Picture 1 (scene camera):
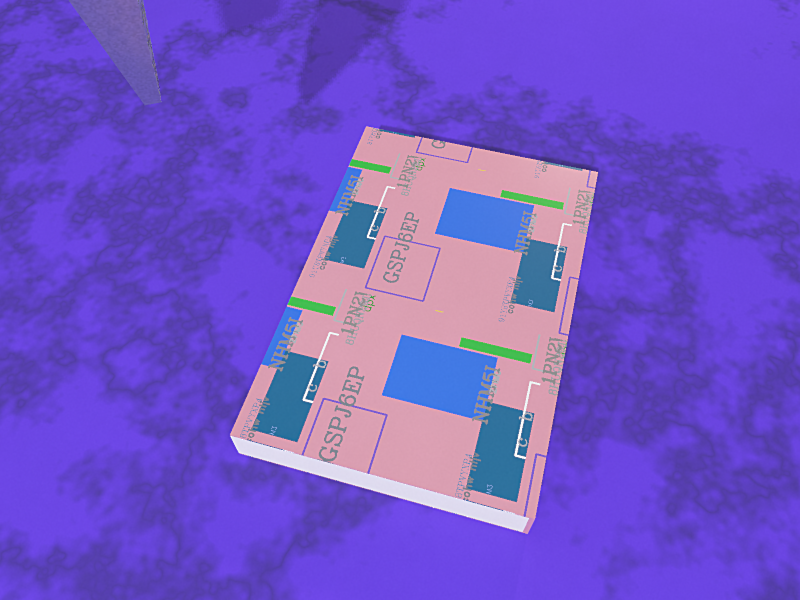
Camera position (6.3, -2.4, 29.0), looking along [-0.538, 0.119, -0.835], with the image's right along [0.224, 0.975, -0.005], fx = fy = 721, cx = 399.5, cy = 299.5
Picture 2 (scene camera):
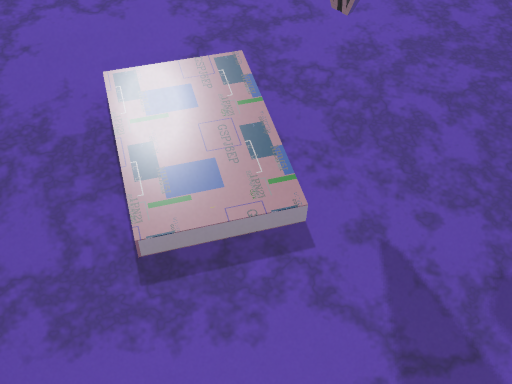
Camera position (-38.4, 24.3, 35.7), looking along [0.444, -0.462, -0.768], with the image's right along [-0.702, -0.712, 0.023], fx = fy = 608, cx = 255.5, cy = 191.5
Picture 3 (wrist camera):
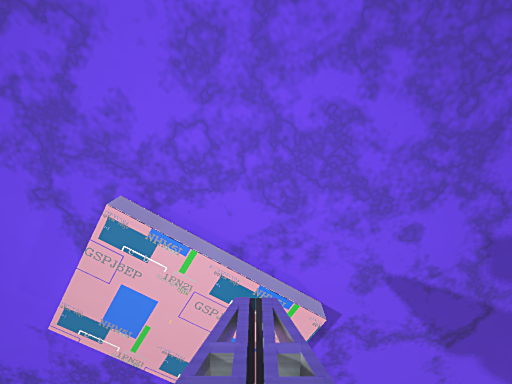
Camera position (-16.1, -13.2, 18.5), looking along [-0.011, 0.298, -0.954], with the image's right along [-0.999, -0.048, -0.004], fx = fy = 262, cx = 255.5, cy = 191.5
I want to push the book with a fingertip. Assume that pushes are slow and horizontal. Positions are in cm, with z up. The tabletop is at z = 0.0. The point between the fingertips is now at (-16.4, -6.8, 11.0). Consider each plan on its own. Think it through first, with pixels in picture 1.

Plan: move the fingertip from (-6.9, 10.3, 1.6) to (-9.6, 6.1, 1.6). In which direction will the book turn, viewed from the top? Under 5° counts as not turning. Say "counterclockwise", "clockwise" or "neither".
Center of mass: (434, 300)
Path: (620, 344) to (508, 312)
Looking along the push, its line passes 0.1 cm right of the center of mass.
That leaves almost no lever to turn it.
Answer: neither

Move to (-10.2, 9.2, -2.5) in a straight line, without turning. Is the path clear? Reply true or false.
Path of the gripper's tip: (151, 91) to (554, 333)
Height above the table: 11.0 cm to -2.5 cm
After 14.7 cm, a finger hits the book at (441, 267).
Answer: false

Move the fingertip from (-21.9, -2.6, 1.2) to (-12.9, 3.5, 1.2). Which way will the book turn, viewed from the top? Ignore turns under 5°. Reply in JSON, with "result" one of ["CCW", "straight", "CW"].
Center of mass: (434, 300)
Path: (281, 157) to (434, 269)
Looking along the push, its line passes 1.2 cm left of the center of mass.
Pushing on the left turns it clockwise.
Answer: {"result": "CW"}

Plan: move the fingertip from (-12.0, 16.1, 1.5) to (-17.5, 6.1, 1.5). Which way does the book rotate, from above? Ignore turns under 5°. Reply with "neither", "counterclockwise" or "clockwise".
Center of mass: (434, 300)
Path: (689, 233) to (461, 186)
Looking along the push, its line passes 6.8 cm right of the center of mass.
Pushing on the right turns it counterclockwise.
Answer: counterclockwise

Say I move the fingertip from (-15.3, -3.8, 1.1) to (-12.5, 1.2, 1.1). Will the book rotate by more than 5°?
Center of mass: (434, 300)
Path: (274, 260) to (389, 286)
Looking along the push, its line passes 0.1 cm left of the center of mass.
That leaves almost no lever to turn it.
Answer: No.

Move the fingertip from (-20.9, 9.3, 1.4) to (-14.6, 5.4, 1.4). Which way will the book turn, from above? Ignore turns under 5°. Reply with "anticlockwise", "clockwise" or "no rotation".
Center of mass: (434, 300)
Path: (500, 131) to (464, 231)
Looking along the push, its line passes 0.3 cm left of the center of mass.
That leaves almost no lever to turn it.
Answer: no rotation

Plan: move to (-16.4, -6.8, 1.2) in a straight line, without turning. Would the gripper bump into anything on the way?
Path of the gripper's tip: (151, 91) to (210, 251)
Height above the table: 11.0 cm to 1.2 cm
Nothing is in the way.
Answer: No
